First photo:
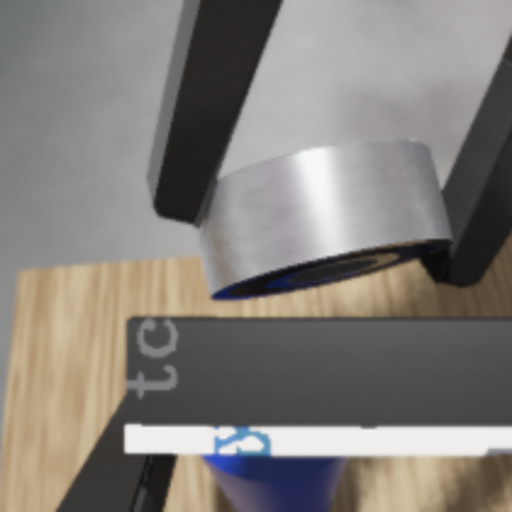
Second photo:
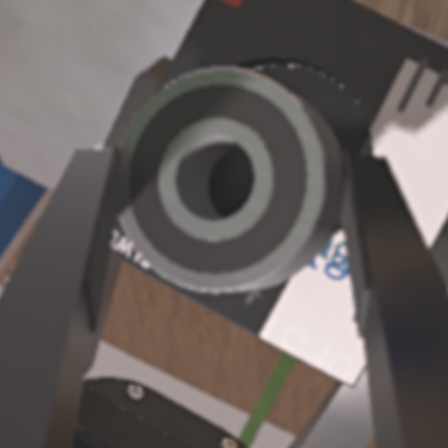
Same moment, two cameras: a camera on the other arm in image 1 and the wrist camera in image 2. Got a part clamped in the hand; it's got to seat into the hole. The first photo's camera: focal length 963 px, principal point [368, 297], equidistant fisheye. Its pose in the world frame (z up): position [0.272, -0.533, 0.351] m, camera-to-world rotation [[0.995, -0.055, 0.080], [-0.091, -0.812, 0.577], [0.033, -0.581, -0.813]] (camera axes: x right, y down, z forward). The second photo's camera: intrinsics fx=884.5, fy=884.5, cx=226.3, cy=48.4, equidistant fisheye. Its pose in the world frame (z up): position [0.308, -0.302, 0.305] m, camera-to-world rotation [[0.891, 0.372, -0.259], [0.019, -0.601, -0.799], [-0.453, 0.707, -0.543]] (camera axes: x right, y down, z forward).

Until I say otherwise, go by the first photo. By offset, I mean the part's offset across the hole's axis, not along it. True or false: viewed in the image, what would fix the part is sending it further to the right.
True
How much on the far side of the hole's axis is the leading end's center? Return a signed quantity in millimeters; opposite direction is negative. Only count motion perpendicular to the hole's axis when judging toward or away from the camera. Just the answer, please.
-6.7
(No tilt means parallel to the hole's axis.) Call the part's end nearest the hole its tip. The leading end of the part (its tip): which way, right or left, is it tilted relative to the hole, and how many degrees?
Right, 13.0°
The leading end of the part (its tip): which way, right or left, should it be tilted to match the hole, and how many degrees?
Left, 13.0°
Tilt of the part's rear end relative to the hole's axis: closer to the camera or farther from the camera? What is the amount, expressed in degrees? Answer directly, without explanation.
Farther, 0.9 deg
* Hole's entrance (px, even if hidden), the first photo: [343, 326]
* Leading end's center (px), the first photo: [332, 271]
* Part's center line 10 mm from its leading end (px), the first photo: [317, 208]
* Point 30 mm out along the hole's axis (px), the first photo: [343, 141]
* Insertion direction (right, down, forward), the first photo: [0.00, 1.00, -0.07]
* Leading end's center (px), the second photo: [244, 185]
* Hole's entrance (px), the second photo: [274, 156]
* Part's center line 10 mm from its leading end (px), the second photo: [224, 181]
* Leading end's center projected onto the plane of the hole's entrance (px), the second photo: [250, 184]
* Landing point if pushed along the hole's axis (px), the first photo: [332, 324]
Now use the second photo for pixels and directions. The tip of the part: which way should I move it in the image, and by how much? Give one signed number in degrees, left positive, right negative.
11.3°
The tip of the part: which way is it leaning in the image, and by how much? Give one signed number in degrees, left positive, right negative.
-11.3°
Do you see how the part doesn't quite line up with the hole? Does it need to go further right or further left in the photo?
It needs to go further right.
